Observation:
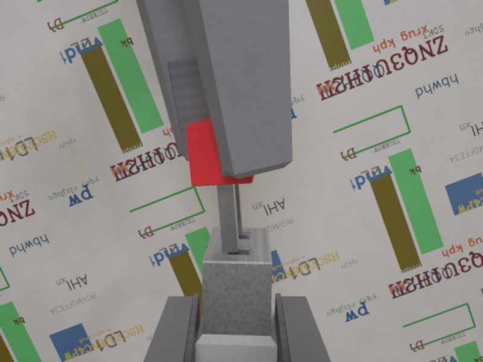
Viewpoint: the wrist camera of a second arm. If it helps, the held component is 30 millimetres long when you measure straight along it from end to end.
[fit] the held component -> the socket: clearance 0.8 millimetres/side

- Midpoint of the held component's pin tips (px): [233, 240]
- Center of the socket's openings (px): [239, 242]
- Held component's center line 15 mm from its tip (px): [228, 180]
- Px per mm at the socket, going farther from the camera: 1.2
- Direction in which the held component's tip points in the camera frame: [0.07, 0.98, 0.20]
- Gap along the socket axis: 1.7 mm
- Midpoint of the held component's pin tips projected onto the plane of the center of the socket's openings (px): [233, 246]

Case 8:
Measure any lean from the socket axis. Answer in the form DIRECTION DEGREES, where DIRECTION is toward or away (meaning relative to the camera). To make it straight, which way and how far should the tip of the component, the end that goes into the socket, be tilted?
toward 2

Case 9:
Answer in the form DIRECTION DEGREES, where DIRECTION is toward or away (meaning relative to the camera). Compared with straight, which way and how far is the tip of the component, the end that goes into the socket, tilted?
away 2

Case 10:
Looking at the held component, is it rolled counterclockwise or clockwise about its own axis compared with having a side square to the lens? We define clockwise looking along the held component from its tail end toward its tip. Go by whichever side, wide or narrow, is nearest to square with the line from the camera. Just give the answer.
Clockwise

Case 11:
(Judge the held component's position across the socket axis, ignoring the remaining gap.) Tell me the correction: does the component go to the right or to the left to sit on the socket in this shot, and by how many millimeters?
To the right, 1.4 millimeters

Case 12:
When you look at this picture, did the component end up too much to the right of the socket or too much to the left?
left

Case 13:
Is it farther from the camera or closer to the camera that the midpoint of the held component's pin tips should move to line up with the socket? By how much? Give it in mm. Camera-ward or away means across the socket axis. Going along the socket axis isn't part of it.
Farther, 3.6 mm

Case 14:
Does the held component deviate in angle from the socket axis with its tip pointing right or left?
Right

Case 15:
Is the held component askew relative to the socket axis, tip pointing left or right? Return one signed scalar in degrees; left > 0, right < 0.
-5

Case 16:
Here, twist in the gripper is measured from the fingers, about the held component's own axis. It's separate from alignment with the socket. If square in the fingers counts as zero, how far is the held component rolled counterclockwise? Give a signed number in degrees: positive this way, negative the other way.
-27
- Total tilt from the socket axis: 5°
